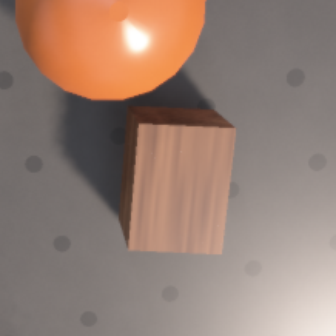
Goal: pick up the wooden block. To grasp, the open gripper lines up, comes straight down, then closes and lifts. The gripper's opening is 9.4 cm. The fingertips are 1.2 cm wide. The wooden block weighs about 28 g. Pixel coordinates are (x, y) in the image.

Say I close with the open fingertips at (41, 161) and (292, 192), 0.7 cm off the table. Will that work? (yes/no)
yes
